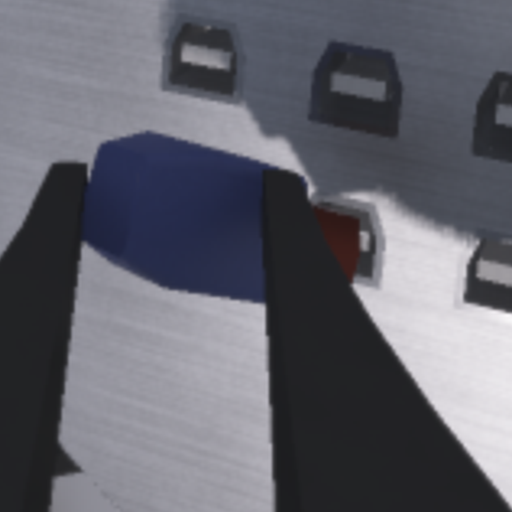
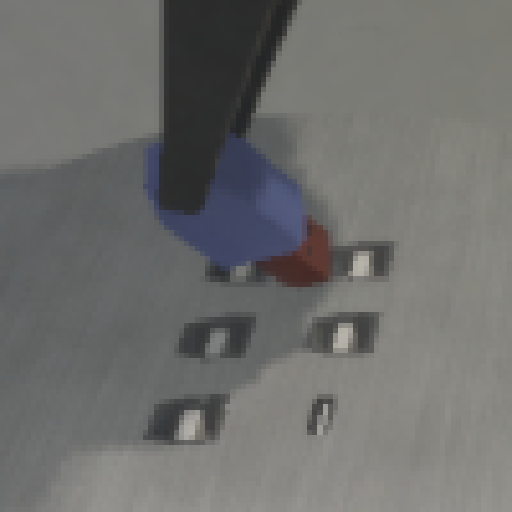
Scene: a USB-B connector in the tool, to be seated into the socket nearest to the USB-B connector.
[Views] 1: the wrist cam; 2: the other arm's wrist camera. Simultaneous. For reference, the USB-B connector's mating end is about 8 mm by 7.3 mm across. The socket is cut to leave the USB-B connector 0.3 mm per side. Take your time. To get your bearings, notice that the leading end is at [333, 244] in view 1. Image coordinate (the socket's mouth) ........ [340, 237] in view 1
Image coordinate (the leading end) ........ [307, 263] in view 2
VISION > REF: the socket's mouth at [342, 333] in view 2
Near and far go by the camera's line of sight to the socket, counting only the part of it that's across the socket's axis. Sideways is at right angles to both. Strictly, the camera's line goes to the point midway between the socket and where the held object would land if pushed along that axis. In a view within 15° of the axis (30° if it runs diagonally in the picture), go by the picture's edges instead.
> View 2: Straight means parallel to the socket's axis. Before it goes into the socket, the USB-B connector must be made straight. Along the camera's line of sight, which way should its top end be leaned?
Away from the camera
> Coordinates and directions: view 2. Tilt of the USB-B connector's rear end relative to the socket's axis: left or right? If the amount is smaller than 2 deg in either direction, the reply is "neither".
left
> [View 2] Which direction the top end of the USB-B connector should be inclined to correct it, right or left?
It should be inclined to the right.
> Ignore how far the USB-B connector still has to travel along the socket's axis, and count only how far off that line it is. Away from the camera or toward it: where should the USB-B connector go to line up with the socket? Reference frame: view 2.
Toward it
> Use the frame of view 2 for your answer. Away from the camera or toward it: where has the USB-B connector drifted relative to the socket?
Away from it
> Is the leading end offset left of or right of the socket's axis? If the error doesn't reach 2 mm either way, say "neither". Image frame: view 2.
left
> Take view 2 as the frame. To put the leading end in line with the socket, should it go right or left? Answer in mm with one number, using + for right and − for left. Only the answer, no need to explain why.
3.3
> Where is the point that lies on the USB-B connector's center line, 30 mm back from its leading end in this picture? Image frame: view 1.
[135, 202]
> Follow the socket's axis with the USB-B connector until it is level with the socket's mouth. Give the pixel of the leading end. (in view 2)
[317, 327]
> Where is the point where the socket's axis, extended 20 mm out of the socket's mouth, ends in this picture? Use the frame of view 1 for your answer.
[292, 304]
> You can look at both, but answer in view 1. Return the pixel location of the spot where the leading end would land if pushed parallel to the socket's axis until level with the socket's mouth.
[358, 210]
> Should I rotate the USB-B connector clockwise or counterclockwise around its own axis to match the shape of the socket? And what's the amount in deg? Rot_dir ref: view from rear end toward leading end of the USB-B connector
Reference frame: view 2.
0 deg
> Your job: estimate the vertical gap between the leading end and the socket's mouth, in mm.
11.7 mm
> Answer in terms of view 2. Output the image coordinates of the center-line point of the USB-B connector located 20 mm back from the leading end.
[231, 204]
